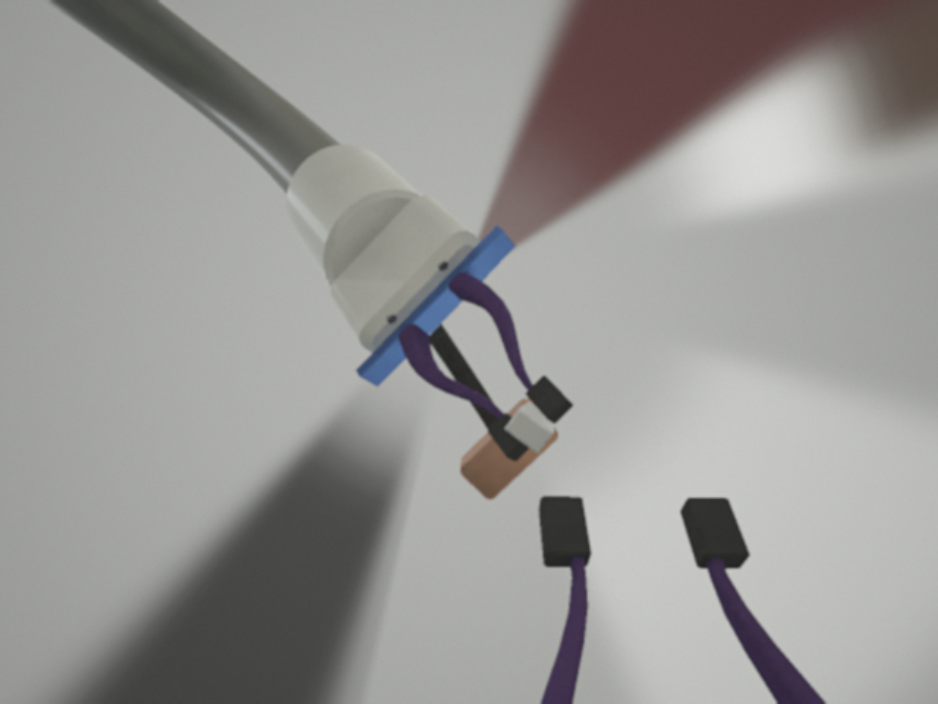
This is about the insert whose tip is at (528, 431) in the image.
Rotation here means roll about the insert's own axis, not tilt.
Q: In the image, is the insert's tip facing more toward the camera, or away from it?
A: Toward

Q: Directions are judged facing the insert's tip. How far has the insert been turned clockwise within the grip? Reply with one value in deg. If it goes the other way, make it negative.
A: -9.6

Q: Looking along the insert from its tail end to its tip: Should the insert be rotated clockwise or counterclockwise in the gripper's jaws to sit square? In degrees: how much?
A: 9.6° counterclockwise

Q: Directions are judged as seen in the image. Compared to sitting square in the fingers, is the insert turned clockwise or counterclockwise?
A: Counterclockwise

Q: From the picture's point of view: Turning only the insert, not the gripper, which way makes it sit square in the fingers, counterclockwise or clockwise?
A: Clockwise
